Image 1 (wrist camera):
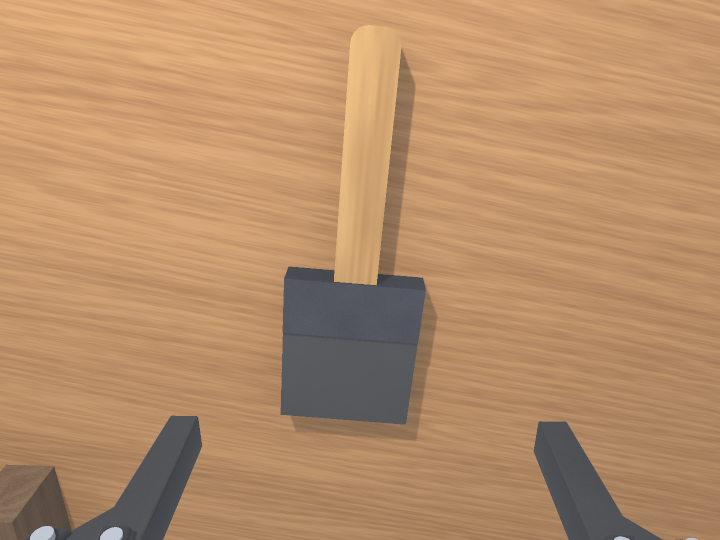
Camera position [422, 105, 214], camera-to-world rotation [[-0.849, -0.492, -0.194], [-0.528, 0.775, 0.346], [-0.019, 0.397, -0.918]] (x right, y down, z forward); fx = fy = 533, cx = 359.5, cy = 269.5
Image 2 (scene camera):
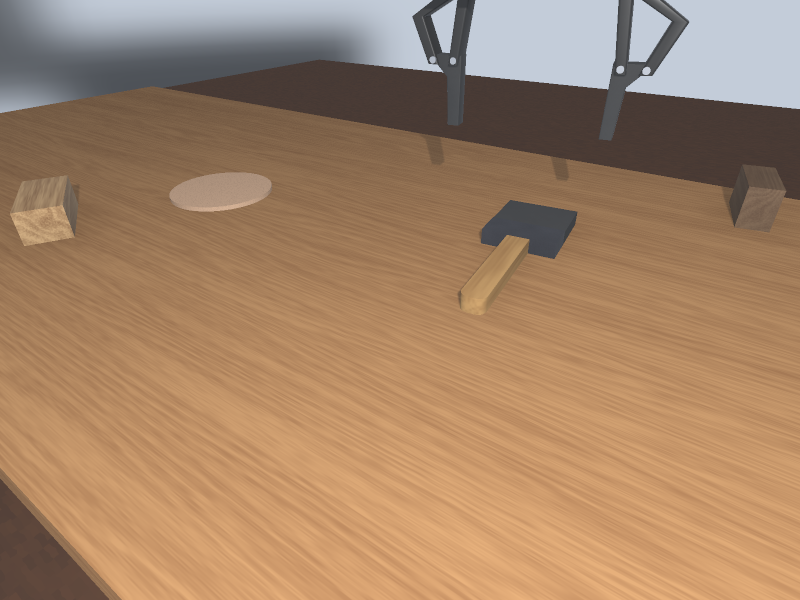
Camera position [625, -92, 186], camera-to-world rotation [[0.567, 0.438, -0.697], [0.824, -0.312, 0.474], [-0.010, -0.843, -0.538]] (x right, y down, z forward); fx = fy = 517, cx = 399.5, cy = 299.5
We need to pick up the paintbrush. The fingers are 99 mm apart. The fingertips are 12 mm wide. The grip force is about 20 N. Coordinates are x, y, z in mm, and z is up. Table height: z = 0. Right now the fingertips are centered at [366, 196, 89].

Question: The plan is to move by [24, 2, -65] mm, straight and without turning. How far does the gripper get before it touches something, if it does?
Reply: All the way

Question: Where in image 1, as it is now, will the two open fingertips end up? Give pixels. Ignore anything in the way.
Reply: [192, 300] and [439, 303]
